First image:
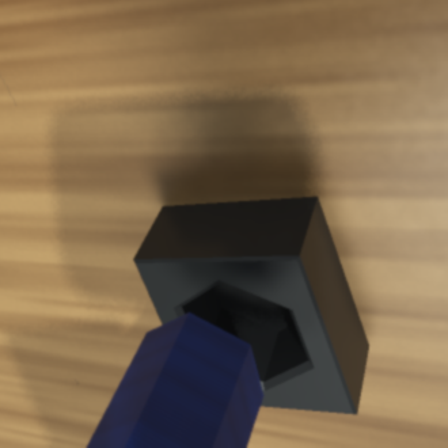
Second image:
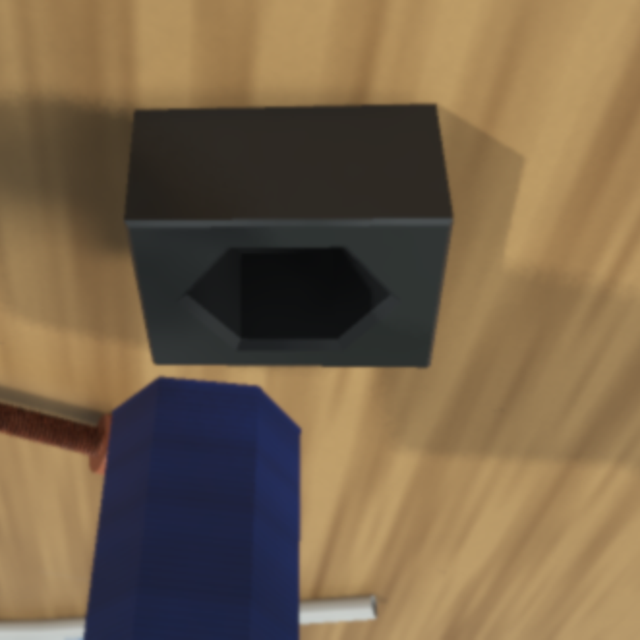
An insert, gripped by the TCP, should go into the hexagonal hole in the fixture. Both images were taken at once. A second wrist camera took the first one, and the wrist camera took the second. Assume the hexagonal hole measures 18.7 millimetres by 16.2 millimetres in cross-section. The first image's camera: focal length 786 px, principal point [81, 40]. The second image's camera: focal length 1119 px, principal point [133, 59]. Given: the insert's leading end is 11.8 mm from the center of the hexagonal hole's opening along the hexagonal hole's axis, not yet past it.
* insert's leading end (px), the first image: [203, 363]
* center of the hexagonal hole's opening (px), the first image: [241, 337]
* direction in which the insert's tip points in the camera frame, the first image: [0.44, -0.41, 0.80]
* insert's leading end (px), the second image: [206, 419]
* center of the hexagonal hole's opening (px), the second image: [287, 302]
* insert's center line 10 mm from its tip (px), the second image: [197, 538]
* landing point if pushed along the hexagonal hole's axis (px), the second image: [209, 299]
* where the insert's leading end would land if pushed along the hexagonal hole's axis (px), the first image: [229, 297]
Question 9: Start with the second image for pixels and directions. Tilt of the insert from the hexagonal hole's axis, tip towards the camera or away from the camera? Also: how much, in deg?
0°
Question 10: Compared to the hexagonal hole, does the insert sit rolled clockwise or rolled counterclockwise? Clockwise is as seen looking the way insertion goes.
clockwise
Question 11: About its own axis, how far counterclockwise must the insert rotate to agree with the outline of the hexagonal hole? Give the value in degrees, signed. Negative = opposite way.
6
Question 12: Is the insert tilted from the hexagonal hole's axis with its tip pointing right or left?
right
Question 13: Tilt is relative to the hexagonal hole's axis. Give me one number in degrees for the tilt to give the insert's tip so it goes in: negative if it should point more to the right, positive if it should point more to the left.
+2°
